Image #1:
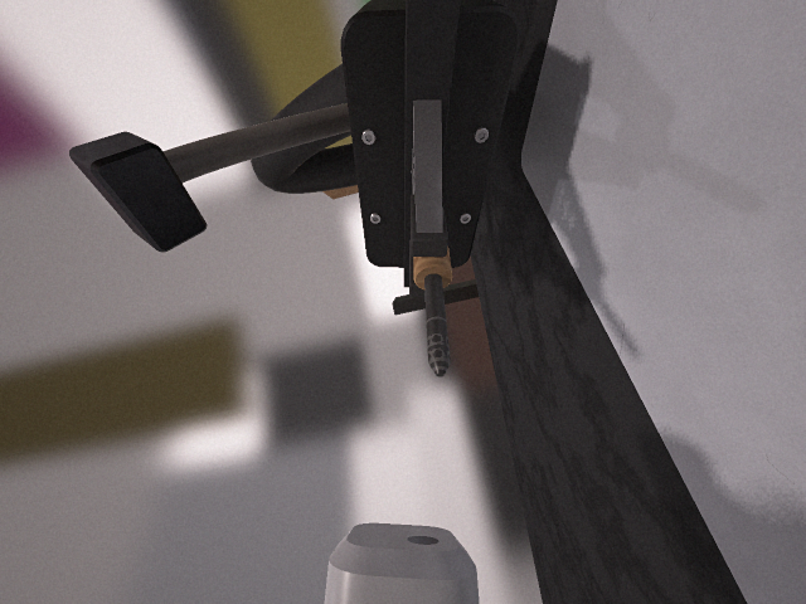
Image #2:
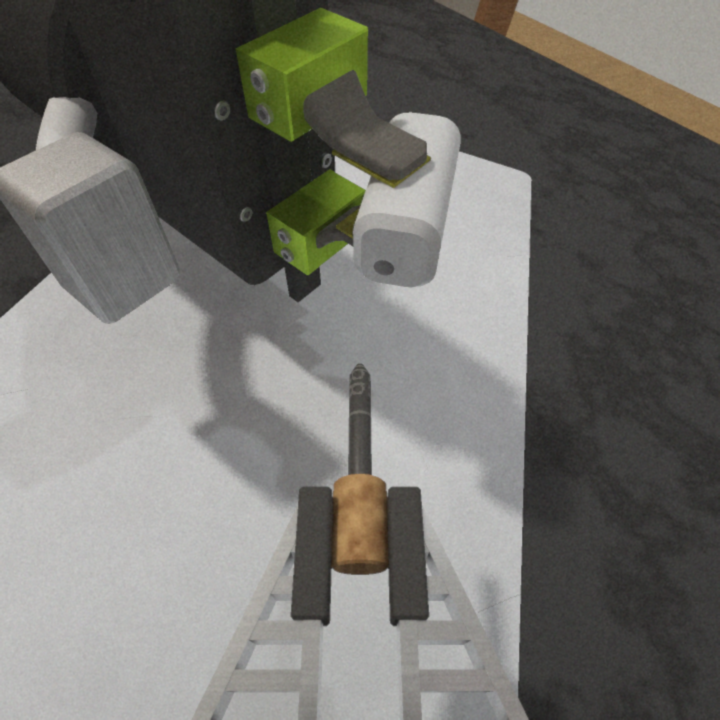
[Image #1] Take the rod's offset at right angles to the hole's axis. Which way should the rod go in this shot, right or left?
It should go left.
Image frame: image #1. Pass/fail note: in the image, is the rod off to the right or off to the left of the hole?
Off to the right
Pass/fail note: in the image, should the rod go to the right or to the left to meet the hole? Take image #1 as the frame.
To the left
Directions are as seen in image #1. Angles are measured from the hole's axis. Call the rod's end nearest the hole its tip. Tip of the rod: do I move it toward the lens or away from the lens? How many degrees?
Away from the lens, 12°
